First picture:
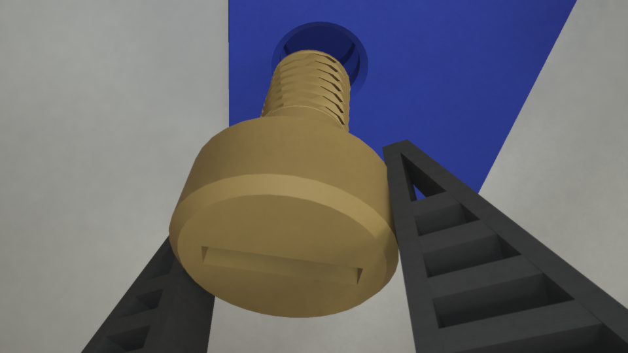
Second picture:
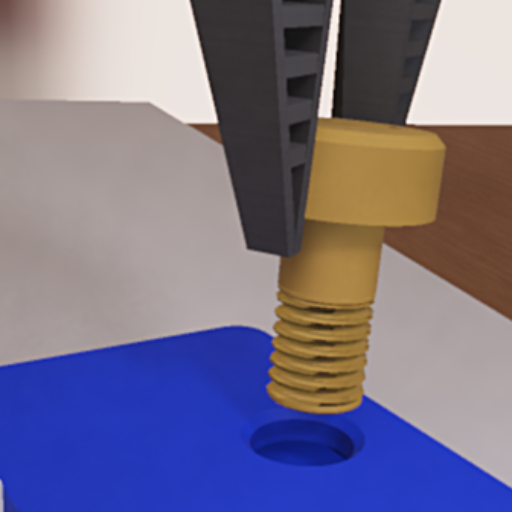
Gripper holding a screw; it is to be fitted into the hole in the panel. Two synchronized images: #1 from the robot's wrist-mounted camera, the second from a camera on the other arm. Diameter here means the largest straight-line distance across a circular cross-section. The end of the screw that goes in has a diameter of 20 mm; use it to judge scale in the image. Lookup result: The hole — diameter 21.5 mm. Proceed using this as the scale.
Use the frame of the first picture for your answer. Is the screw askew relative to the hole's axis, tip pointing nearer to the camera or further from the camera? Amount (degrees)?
3° nearer
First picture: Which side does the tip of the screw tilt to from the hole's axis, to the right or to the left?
Right
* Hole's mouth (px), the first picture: (319, 68)
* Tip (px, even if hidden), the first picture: (311, 83)
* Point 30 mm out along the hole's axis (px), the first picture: (321, 137)
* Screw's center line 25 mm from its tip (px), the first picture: (300, 148)
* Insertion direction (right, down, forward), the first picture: [0.00, -0.67, 0.75]
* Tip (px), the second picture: (314, 397)
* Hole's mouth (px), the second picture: (302, 434)
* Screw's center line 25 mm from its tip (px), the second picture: (327, 277)
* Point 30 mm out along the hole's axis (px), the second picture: (313, 296)
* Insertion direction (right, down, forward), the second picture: [-0.07, 0.92, 0.38]
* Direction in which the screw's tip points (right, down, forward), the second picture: [-0.11, 0.95, 0.29]
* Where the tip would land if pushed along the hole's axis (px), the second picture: (311, 432)
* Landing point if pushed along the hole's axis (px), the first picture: (311, 68)
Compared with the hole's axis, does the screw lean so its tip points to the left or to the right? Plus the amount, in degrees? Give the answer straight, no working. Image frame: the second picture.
2° left
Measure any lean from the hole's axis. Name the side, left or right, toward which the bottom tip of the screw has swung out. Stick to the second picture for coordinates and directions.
left
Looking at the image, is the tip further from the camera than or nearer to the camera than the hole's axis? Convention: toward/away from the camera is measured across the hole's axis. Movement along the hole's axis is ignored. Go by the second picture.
Further
